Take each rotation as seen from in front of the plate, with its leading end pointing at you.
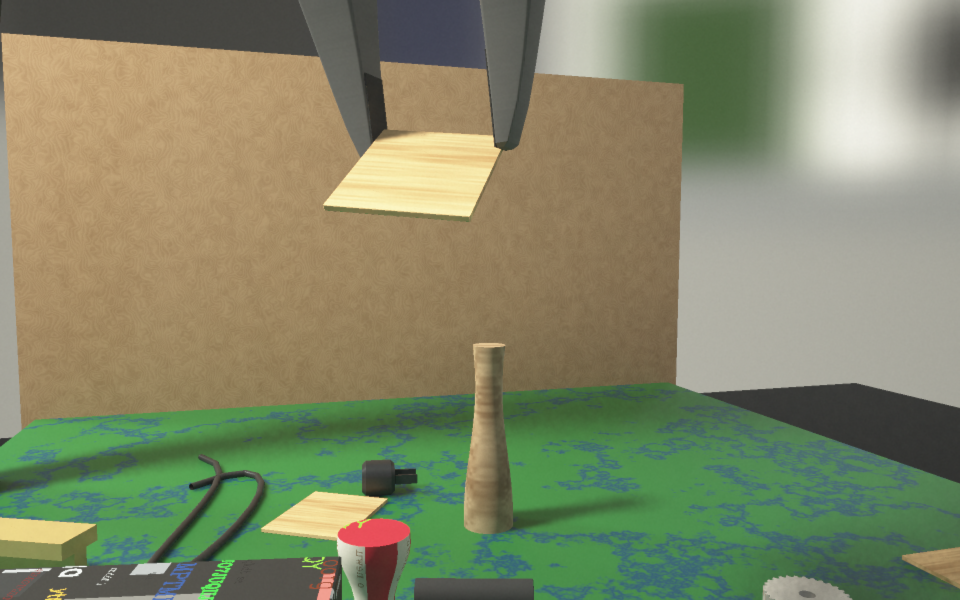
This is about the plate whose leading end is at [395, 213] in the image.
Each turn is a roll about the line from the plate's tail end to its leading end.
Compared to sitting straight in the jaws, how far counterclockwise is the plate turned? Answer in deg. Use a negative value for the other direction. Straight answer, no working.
-12.8
